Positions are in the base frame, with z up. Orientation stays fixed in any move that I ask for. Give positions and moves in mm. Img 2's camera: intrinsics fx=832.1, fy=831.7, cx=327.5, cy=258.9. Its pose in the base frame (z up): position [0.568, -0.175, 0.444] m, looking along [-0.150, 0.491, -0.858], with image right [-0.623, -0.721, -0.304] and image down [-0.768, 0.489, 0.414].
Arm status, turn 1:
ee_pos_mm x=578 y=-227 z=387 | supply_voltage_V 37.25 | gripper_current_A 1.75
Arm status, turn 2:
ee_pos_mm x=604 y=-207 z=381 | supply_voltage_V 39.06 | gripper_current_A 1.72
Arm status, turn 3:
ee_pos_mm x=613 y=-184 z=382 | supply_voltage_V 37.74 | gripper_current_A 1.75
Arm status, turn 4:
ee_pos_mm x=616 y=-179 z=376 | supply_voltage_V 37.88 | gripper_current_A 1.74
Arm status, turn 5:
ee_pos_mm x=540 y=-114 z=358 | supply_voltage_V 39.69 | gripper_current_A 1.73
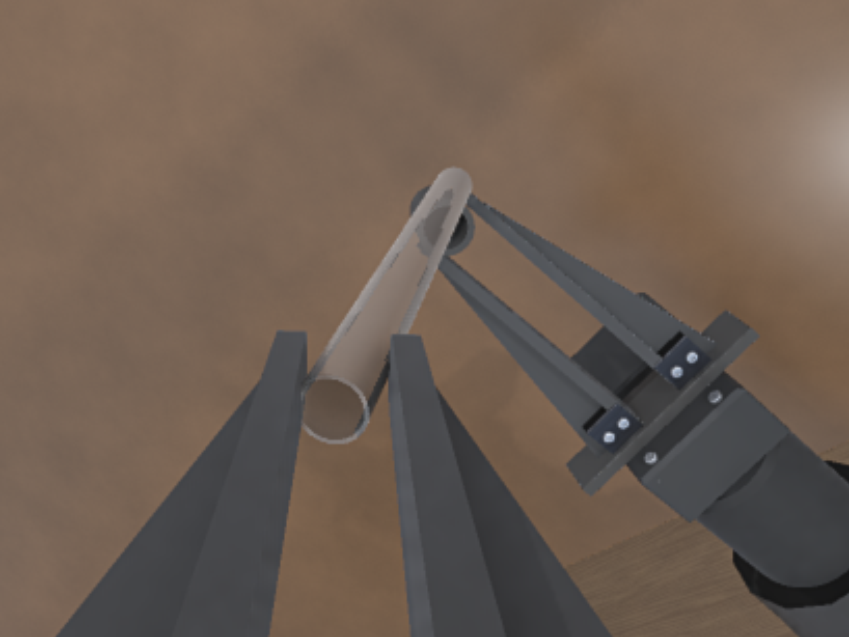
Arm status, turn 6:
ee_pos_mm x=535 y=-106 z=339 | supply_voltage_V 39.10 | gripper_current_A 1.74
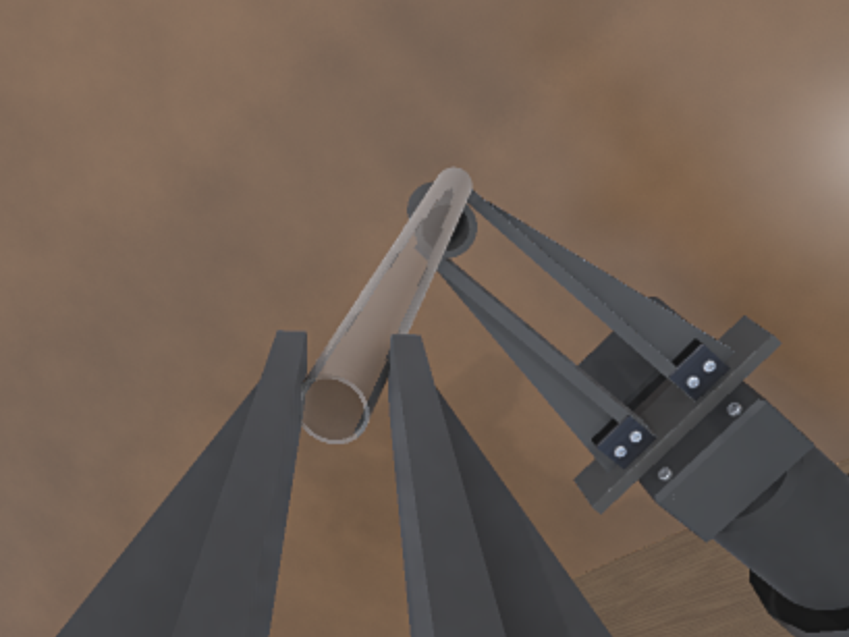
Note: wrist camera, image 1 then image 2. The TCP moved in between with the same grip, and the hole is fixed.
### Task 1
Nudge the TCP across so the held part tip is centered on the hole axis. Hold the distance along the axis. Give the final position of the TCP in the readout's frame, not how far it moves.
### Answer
x=525 y=-97 z=342
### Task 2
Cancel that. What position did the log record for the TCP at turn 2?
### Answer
x=604 y=-207 z=381
